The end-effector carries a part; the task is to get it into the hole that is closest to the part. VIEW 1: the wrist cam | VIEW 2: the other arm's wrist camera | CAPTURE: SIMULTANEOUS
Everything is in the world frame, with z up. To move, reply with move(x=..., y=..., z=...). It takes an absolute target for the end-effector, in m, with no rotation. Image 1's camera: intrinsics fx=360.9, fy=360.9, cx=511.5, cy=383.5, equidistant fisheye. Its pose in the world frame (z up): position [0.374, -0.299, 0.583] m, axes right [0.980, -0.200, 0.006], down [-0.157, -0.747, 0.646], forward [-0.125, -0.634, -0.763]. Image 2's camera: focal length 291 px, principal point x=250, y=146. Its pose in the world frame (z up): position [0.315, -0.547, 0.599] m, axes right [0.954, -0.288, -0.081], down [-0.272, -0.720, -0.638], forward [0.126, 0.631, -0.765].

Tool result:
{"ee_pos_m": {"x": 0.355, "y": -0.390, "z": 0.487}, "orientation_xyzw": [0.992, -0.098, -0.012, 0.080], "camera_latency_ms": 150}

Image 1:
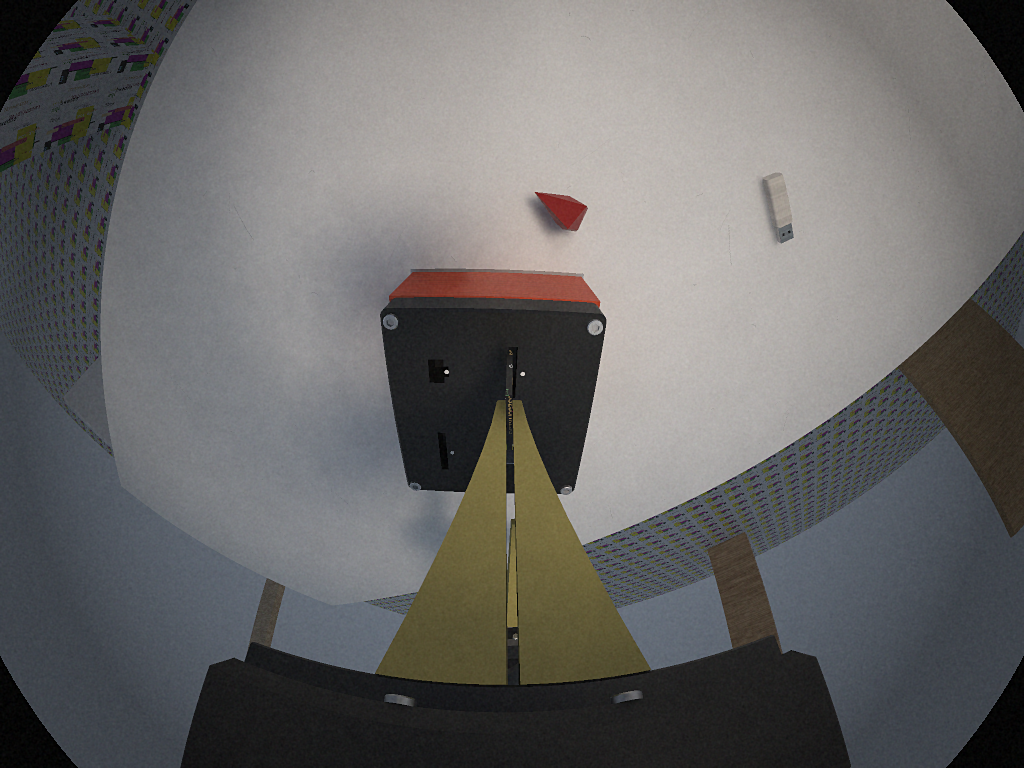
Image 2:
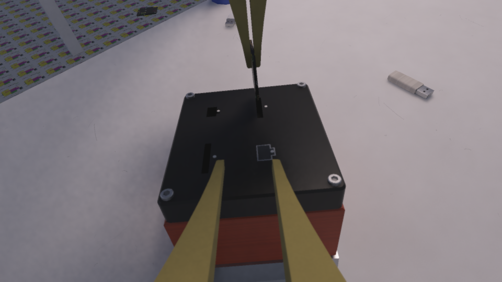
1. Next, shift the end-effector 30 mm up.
move(x=0.355, y=-0.390, z=0.517)
